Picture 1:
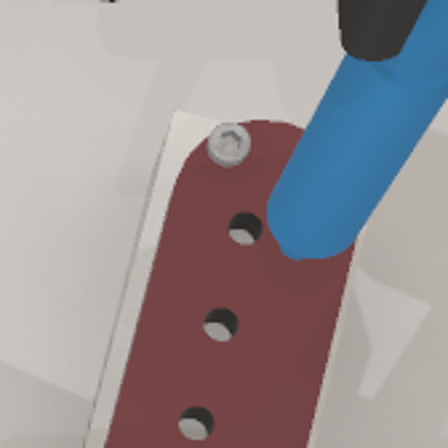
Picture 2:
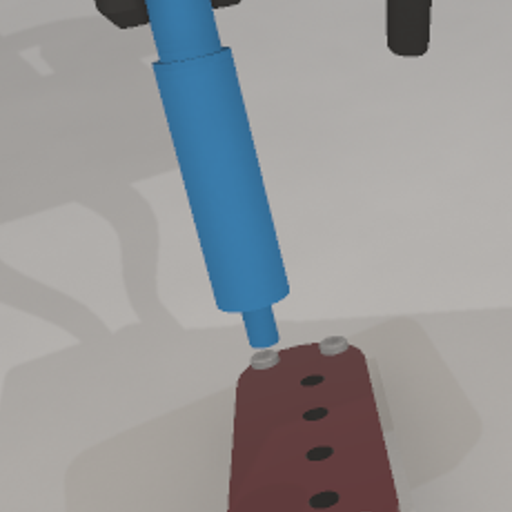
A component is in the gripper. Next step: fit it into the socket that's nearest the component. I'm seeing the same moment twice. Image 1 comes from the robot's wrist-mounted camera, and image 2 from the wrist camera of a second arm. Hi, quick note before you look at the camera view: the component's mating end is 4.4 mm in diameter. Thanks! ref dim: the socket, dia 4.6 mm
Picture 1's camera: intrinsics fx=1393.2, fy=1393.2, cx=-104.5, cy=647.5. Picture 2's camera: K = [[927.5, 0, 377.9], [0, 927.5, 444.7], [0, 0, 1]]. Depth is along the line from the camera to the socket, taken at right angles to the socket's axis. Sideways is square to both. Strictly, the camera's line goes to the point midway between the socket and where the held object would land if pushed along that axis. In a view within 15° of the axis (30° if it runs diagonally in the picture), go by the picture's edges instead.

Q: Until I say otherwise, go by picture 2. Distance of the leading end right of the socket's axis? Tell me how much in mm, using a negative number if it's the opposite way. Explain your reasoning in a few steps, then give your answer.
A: Leading end at (264, 342), socket at (319, 453)
Gap along the axis ≈ 20.9 mm
Pushed straight in, it lands at (296, 465)
Its miss has a component of 25.3 px left
Scale that way ≈ 6.42 px/mm
Offset = 25.3 / 6.42 = 3.9 mm
Answer: -3.9
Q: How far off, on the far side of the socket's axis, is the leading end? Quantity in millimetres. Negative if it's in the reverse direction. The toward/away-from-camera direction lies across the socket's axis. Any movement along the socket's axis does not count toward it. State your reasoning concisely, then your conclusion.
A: Picture 2: leading end at (264, 342), socket at (319, 453)
Picture 1: leading end at (297, 242), socket at (221, 324)
Let g be the gap along the axis, d the offset away from picture 2's camera, and s the offset to the right in picture 2
s ≈ -3.9 mm
In picture 2 it looks 17.4 mm out along the axis: 0.88 g + 0.48 d + 0.01 s = 17.4
In picture 1 it looks 11.7 mm out along the axis: 0.43 g - 0.86 d - 0.28 s = 11.7
Solving: g = 20.9 mm, d = -1.9 mm
Answer: -1.9
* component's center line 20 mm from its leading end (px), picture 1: (350, 152)
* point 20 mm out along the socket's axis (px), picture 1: (259, 255)
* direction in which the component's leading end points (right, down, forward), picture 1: [0.01, 0.17, 0.99]
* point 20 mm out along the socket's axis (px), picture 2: (291, 337)
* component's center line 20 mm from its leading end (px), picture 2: (230, 206)
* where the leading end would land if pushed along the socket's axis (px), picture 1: (253, 316)
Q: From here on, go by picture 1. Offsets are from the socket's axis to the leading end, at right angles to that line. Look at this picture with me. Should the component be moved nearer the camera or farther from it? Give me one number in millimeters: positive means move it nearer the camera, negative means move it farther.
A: +3.0 mm
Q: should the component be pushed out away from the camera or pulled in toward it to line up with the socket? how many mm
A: pulled in toward the camera, 3.0 mm
